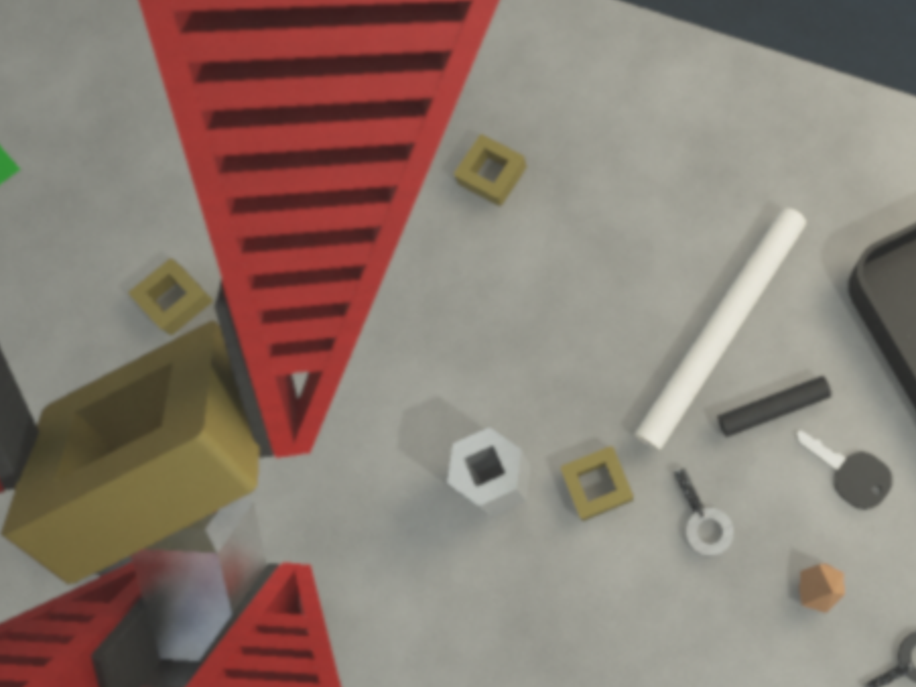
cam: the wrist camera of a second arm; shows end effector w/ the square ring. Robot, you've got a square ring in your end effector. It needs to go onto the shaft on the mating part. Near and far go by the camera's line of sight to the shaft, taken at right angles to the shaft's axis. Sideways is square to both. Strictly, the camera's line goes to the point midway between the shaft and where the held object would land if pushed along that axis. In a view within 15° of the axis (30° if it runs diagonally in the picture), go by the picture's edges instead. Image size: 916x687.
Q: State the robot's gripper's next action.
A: Swing the square ring's tail end 26.6° right, pivoting on its leading end. Roll it 18.4° clockwise, as seen from its tail end. Shift the square ring 0.9 mm right and 1.3 mm to the far side. Then slide it straight on.

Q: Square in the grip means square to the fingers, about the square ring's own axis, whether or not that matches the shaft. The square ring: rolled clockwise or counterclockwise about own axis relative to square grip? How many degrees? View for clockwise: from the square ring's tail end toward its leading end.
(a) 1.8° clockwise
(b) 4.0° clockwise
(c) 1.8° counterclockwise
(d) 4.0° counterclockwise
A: d

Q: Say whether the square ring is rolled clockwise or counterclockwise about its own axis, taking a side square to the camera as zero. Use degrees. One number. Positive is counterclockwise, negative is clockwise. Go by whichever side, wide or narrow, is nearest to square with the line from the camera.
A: -28.9

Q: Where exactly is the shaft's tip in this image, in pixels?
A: (190, 510)

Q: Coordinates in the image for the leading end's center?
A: (172, 471)

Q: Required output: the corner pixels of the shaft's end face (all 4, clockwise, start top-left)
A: (176, 493), (229, 496), (205, 529), (149, 525)

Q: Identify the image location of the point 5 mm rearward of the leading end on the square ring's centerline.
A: (143, 444)

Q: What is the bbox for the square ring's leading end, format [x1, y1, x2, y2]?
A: [66, 371, 263, 589]

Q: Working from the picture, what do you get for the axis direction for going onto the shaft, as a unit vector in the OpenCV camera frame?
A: [-0.04, 0.87, 0.50]

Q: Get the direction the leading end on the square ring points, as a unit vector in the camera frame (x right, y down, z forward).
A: [0.35, 0.68, 0.65]

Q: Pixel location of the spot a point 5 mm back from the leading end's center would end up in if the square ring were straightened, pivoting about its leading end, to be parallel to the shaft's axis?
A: (163, 436)

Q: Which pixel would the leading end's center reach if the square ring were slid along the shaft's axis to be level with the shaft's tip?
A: (184, 518)

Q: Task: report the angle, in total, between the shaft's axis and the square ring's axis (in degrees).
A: 26.6
